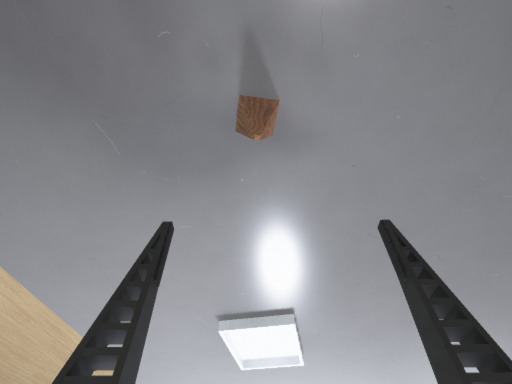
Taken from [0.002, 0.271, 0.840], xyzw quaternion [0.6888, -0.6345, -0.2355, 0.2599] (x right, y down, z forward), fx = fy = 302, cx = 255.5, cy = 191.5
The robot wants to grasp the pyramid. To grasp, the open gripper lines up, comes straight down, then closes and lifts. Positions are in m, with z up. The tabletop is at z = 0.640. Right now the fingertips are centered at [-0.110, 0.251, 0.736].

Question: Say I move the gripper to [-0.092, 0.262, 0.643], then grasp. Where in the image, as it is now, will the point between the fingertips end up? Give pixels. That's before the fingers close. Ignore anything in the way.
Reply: [256, 108]

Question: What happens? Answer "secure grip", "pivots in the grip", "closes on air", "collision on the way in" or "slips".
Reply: secure grip

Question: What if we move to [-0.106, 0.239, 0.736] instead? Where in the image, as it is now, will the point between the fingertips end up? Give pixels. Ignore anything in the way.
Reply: [300, 220]

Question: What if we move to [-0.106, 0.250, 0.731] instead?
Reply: [278, 212]

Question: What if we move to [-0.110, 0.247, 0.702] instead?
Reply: [280, 182]

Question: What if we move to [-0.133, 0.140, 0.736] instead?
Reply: [463, 261]
